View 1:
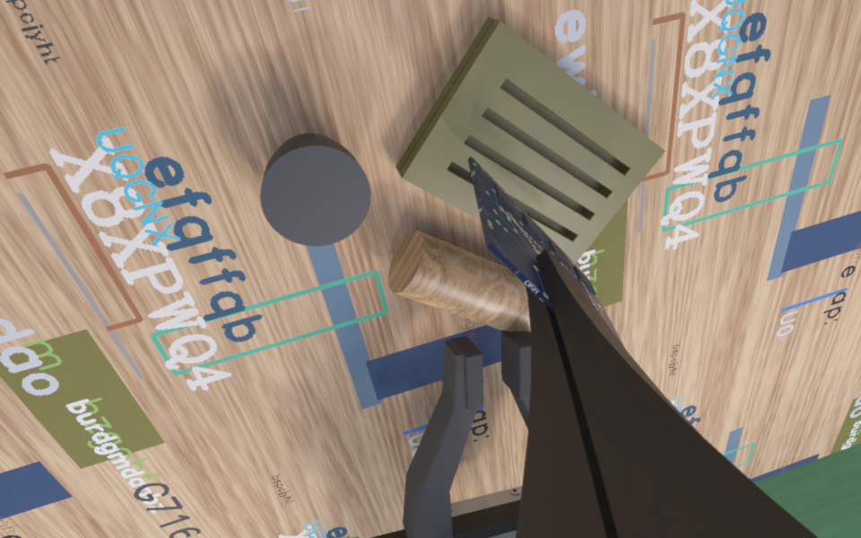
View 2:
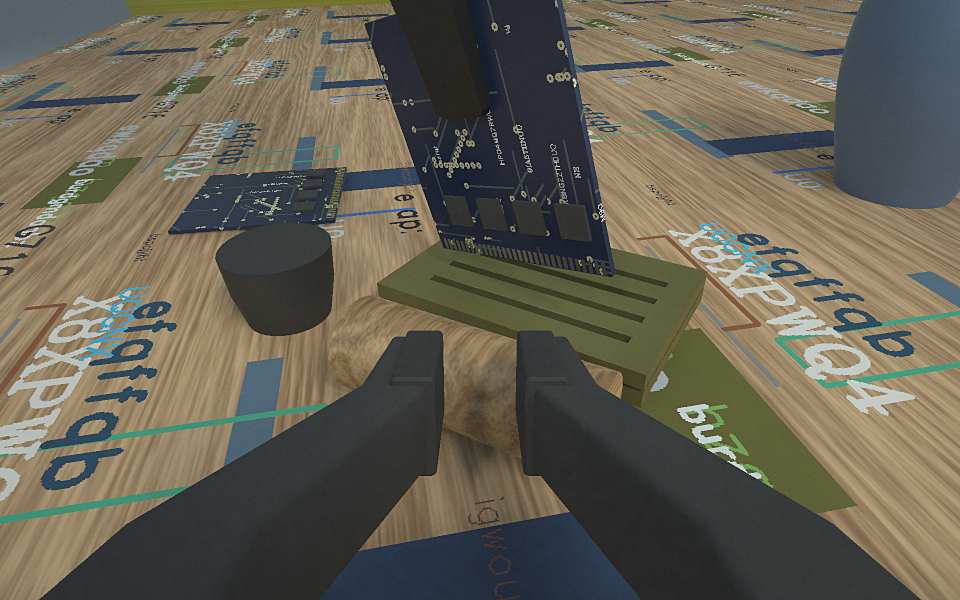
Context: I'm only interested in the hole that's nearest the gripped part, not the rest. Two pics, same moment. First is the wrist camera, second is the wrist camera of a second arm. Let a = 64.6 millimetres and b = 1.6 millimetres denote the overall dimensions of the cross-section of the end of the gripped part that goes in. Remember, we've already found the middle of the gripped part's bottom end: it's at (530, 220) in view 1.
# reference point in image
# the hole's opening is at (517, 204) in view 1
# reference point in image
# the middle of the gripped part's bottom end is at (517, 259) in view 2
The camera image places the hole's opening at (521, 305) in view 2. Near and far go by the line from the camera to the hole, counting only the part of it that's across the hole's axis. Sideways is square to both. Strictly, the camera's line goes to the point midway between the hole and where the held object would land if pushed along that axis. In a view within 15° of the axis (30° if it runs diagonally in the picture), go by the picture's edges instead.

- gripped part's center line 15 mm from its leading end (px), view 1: (537, 238)
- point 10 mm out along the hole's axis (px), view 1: (528, 216)
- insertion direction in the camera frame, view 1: [-0.26, -0.51, 0.82]
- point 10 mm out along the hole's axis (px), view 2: (522, 276)
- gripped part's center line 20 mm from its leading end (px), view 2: (499, 194)
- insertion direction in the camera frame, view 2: [0.02, 0.84, 0.54]
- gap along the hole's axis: 15 mm
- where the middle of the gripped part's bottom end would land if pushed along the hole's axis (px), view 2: (517, 303)
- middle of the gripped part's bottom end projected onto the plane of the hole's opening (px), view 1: (514, 203)

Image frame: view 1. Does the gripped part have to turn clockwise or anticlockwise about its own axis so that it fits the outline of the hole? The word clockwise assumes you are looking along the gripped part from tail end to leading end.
anticlockwise

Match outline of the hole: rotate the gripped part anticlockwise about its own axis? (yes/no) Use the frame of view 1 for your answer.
yes

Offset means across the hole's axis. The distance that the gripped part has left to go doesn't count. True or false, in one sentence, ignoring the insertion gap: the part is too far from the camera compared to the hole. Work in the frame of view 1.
False, it is not too far from the camera.

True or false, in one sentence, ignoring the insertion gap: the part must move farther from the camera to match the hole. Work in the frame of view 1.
True, it must move farther from the camera.

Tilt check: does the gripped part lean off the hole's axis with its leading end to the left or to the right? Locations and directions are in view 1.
right

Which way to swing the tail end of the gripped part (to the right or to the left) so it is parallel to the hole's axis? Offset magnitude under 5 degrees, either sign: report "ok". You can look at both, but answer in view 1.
right

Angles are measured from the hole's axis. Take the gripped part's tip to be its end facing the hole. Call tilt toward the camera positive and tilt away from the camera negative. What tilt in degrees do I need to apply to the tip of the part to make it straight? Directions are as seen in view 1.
+13°

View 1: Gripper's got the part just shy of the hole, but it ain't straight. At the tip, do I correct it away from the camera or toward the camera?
Toward
